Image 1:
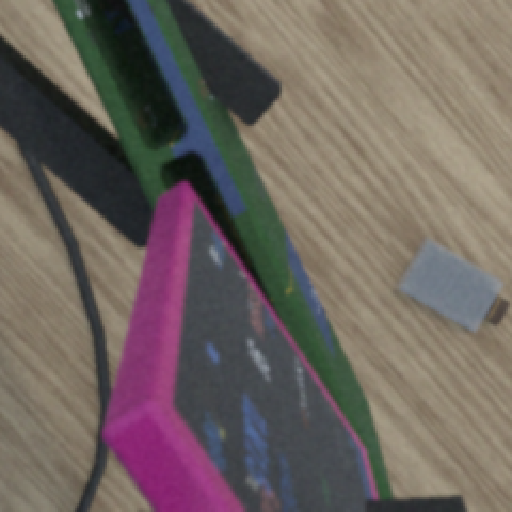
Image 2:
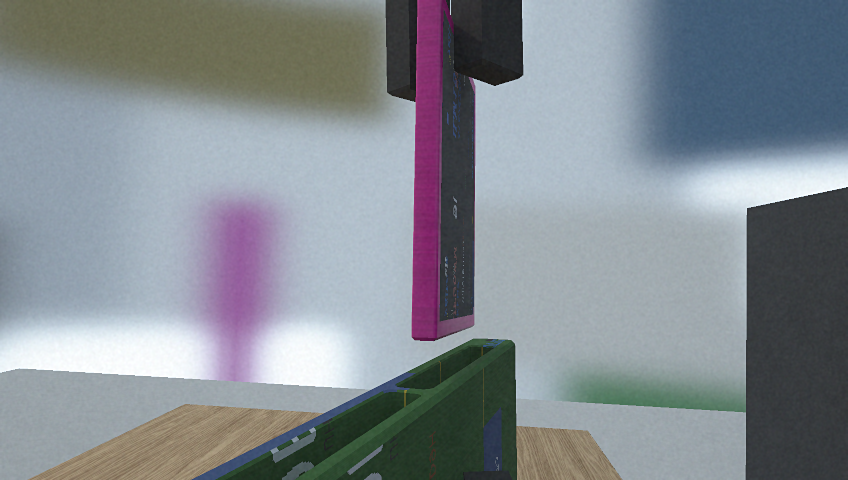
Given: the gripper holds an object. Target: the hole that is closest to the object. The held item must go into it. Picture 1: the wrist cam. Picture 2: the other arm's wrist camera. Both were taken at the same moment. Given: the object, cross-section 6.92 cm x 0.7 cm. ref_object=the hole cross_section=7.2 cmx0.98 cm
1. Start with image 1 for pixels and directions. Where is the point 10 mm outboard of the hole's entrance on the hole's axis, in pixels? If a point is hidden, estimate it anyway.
(249, 324)
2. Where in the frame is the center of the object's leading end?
(263, 326)
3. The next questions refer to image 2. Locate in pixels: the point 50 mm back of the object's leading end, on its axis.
(450, 182)
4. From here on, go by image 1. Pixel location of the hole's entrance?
(249, 309)
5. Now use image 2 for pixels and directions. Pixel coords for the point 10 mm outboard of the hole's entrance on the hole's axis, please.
(454, 330)
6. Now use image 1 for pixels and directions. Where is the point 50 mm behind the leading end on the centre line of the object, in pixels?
(274, 447)
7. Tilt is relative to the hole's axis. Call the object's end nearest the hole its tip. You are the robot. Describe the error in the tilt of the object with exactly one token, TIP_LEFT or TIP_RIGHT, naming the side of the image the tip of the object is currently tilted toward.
TIP_LEFT
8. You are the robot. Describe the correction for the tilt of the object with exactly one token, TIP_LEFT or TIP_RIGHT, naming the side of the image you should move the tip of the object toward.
TIP_RIGHT
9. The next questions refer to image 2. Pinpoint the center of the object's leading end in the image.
(449, 332)
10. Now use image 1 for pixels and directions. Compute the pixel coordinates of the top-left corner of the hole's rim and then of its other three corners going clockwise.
(155, 168), (197, 148), (341, 448), (300, 468)
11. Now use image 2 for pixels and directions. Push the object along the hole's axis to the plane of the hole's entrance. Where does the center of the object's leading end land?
(449, 360)
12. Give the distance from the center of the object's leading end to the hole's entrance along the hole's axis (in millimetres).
9.2 mm
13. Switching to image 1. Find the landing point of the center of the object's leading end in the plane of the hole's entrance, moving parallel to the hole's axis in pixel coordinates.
(263, 312)
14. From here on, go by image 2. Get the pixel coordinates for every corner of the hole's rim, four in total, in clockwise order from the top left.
(393, 386), (470, 345), (495, 346), (429, 389)
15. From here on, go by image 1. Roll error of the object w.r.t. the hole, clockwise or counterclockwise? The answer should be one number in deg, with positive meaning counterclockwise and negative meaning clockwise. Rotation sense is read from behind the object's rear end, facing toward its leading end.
7
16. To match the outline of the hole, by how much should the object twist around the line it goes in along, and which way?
Clockwise, 7°.
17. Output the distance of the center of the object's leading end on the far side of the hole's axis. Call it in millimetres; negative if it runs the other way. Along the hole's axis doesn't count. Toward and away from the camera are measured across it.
0.7
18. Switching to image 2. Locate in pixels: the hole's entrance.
(454, 362)
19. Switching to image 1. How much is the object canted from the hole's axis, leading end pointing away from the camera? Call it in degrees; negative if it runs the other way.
-3
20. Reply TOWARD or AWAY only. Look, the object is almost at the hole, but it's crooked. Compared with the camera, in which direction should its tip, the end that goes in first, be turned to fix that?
AWAY
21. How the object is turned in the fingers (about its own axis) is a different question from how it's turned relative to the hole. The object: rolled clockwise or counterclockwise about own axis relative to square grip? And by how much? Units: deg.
Counterclockwise, 31°
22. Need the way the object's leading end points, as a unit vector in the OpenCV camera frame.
[-0.10, -0.08, 0.99]
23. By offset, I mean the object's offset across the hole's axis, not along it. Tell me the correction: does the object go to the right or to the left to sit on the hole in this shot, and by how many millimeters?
To the left, 3.0 millimeters
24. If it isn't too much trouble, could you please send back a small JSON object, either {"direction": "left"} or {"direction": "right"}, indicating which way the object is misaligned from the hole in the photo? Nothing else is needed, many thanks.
{"direction": "right"}
